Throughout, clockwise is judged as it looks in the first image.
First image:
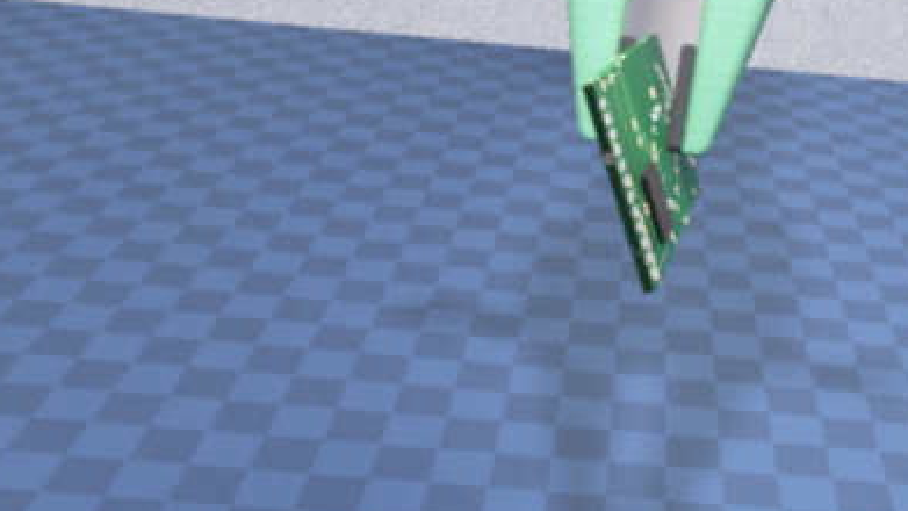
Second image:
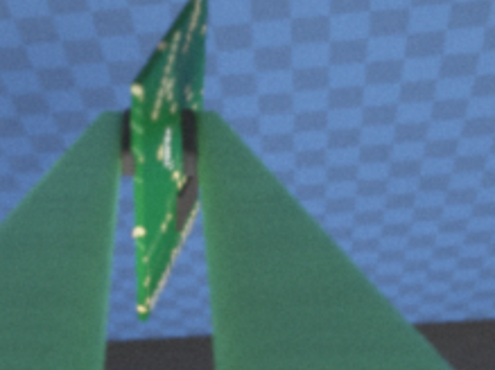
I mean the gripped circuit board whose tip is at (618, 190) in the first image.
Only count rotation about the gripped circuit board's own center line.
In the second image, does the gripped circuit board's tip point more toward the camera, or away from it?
Away

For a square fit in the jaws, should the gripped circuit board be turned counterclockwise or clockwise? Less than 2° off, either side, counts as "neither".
Clockwise

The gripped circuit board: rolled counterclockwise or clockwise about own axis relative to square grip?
Counterclockwise
